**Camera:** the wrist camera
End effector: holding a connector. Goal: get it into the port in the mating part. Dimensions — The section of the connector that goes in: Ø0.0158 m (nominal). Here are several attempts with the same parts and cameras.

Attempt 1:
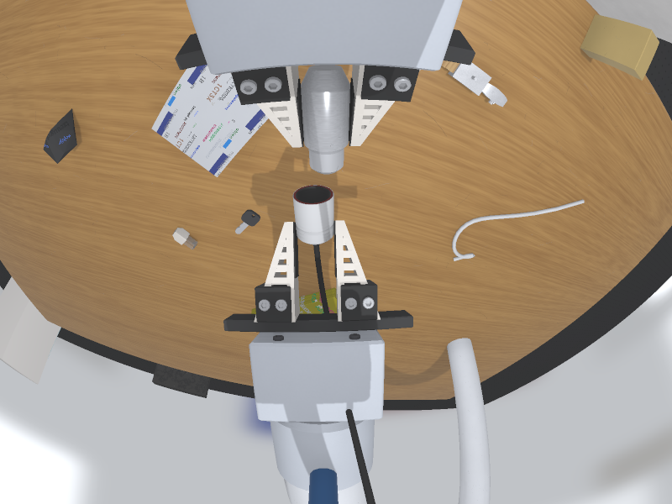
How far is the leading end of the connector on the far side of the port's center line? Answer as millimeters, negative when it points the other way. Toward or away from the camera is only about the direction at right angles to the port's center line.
7.7
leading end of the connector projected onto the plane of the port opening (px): (327, 186)
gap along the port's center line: 9.7 mm

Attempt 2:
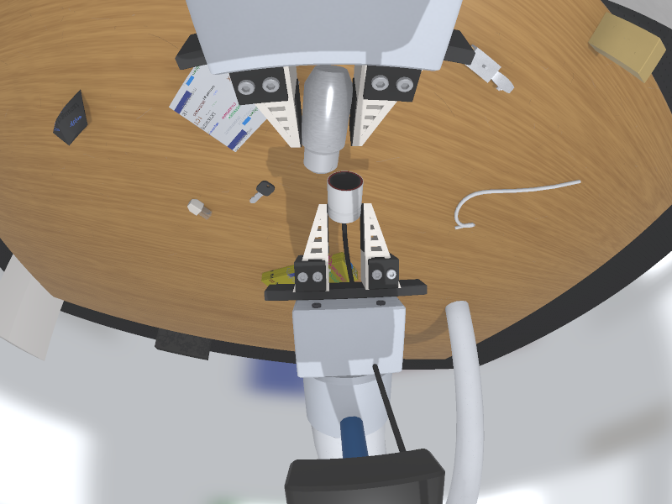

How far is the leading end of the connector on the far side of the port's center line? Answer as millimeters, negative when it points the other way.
-9.3
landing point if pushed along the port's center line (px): (321, 191)
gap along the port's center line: 14.1 mm

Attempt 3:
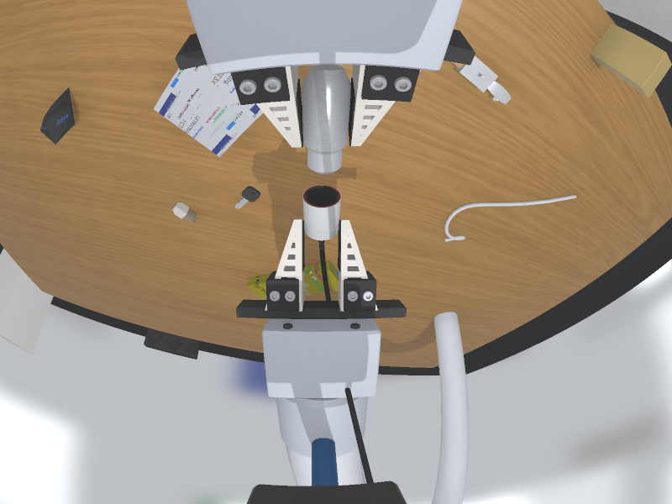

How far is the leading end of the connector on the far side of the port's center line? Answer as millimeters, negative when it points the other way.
2.2
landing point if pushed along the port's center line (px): (323, 193)
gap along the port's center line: 14.8 mm

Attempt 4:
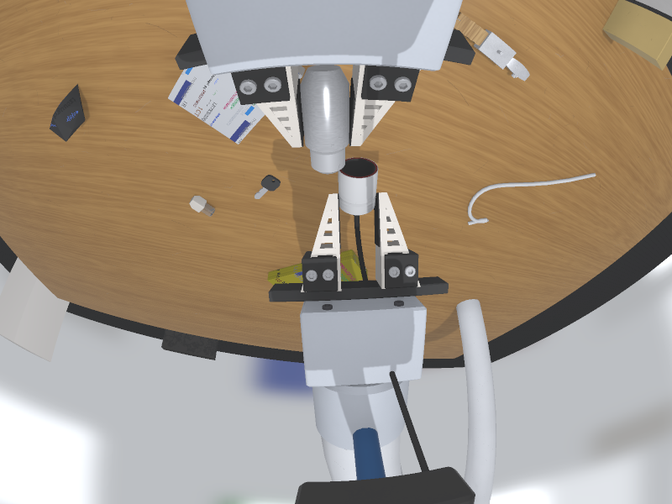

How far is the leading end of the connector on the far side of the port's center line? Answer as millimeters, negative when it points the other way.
-0.7
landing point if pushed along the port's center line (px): (328, 168)
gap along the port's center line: 0.3 mm

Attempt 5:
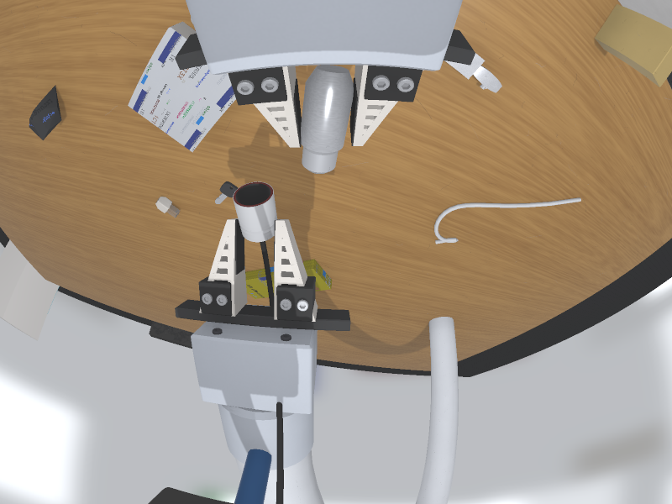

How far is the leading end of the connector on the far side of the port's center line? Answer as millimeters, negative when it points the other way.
8.6
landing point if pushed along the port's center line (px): (318, 176)
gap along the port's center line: 5.3 mm

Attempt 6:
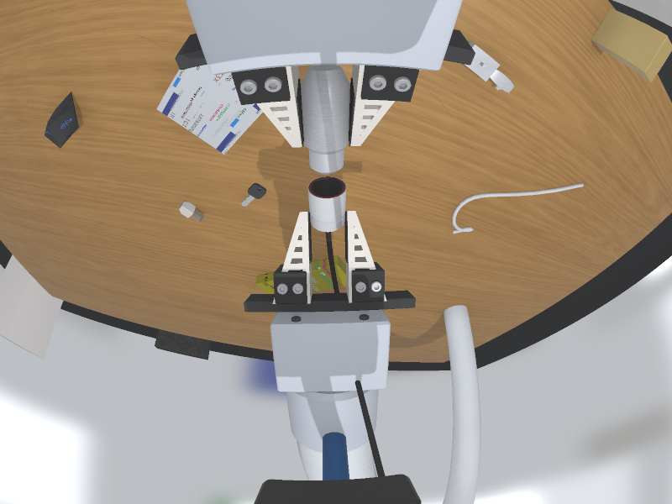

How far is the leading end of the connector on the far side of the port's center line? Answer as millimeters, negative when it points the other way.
0.0
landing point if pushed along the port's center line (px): (327, 186)
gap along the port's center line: 11.0 mm

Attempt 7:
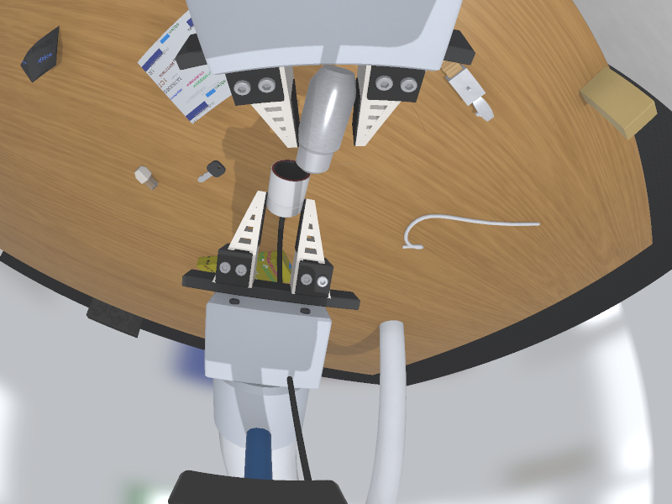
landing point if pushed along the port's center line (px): (309, 173)
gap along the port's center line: 3.8 mm

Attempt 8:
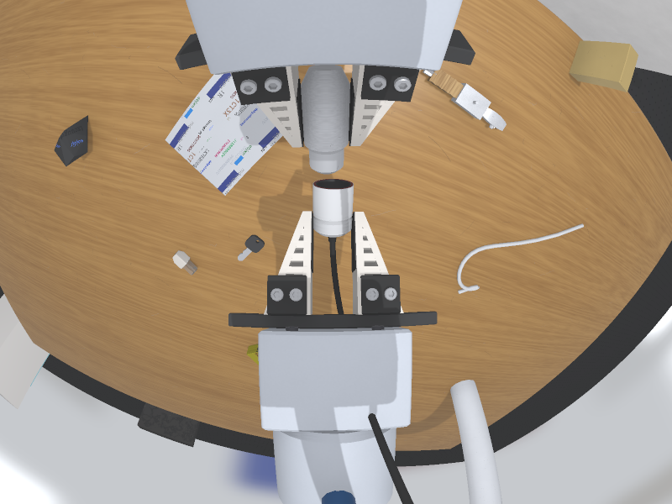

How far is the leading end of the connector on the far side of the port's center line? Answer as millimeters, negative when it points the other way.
3.8
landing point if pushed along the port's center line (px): (326, 181)
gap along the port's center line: 6.7 mm
